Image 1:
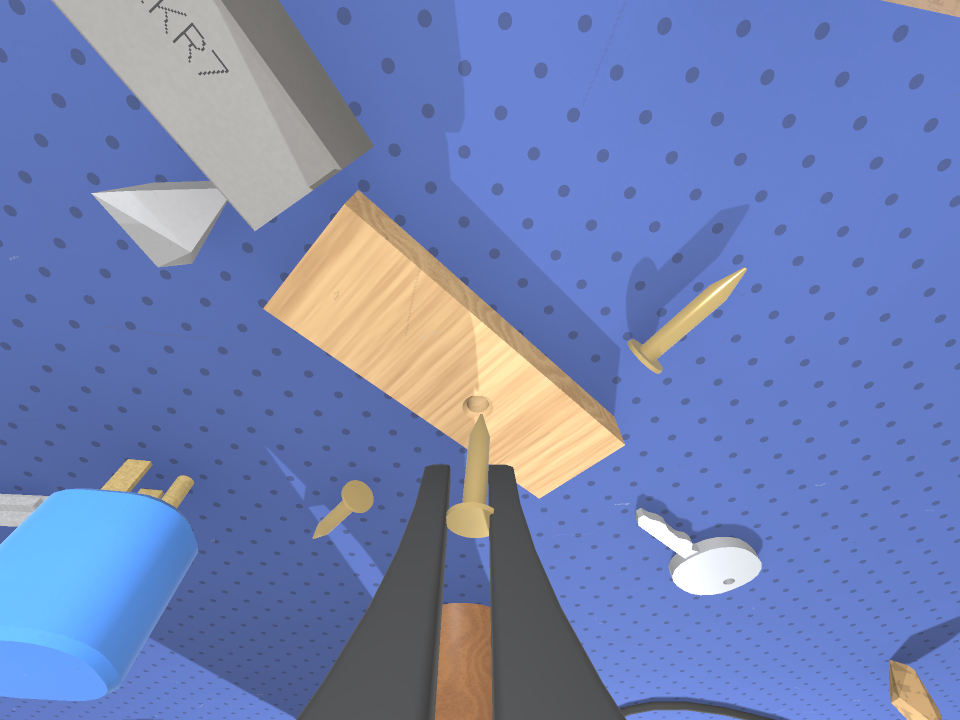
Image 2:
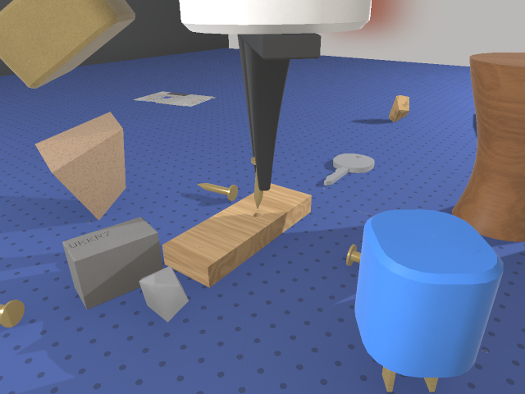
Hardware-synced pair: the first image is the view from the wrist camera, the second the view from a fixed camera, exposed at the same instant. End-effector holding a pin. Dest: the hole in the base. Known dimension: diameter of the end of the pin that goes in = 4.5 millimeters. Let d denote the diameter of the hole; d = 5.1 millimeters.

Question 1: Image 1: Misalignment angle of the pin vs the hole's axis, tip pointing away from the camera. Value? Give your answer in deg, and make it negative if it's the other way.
-4
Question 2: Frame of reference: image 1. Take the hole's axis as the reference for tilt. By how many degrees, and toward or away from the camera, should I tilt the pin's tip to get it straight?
4 degrees, away from the camera.
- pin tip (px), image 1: [481, 414]
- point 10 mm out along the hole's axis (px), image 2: [257, 195]
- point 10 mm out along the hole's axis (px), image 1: [477, 438]
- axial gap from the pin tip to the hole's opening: 2 mm
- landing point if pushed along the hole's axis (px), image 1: [481, 407]
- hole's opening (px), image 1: [477, 407]
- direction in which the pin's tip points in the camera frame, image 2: [-0.07, 0.87, 0.48]
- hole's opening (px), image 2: [257, 213]
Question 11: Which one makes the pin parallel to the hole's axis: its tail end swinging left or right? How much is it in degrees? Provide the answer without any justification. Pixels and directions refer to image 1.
3° right
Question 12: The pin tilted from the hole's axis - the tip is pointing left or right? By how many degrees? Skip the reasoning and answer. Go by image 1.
3° right
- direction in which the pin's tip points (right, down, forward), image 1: [0.06, -0.62, 0.78]
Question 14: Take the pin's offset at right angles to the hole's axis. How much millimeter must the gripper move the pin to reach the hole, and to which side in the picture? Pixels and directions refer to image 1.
1 mm to the left
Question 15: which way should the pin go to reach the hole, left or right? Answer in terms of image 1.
left
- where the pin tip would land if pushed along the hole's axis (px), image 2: [257, 212]
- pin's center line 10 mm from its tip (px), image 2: [258, 190]
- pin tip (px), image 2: [257, 208]
